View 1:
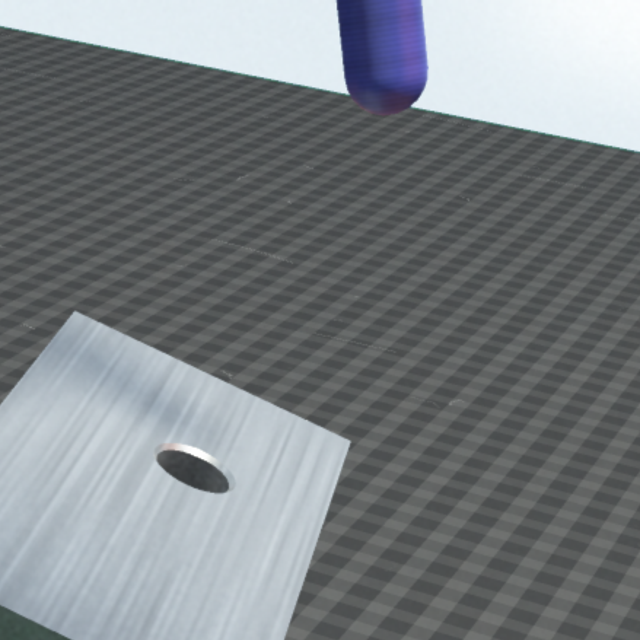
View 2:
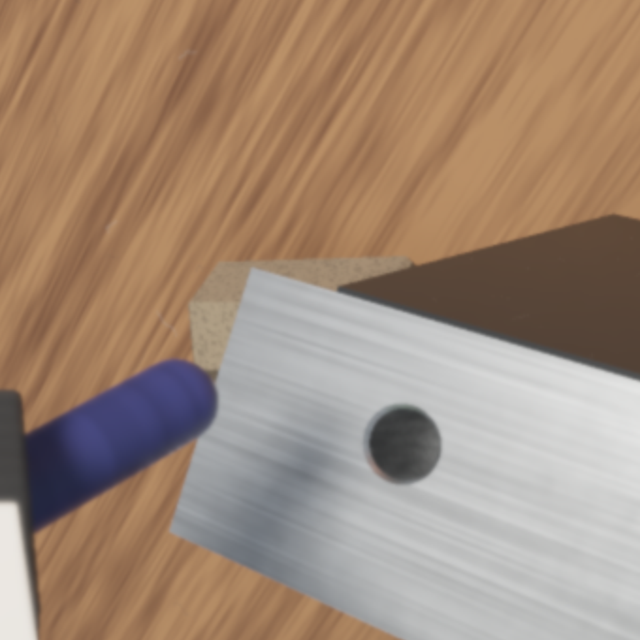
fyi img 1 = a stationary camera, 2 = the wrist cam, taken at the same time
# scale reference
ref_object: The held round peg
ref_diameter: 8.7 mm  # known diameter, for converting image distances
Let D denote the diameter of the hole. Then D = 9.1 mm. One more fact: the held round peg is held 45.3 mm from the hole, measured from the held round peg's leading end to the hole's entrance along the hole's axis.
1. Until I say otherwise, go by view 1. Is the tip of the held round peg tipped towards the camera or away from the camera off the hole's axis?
towards
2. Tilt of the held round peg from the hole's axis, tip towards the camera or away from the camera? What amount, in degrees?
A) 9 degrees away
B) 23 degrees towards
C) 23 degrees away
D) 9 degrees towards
D
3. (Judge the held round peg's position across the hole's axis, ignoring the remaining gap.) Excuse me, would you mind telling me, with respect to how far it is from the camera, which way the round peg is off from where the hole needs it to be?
Too far from the camera
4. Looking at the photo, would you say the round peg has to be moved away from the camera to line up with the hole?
No
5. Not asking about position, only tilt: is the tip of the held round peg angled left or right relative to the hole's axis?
right
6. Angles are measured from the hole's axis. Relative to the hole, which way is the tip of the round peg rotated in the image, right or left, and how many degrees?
Right, 32 degrees
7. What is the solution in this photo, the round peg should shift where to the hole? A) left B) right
A
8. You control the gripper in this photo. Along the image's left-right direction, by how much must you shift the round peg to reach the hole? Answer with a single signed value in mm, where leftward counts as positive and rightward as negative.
+2.5 mm
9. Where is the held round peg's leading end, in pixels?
(390, 114)
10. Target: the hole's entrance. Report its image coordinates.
(194, 467)
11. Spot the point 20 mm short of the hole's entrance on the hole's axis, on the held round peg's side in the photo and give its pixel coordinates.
(265, 319)
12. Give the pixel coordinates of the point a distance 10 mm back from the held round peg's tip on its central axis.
(380, 17)
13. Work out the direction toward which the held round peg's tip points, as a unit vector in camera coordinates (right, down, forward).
[0.15, 0.96, 0.25]
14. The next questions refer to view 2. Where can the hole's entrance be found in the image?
(401, 444)
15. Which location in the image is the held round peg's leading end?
(204, 384)
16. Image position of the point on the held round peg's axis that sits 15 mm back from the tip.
(100, 443)
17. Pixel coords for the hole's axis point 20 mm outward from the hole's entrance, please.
(332, 433)
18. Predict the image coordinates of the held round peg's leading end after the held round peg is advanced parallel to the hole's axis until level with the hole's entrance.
(382, 416)
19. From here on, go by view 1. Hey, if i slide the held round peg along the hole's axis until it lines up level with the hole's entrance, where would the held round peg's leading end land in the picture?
(219, 466)
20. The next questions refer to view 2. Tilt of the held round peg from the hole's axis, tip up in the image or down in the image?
up
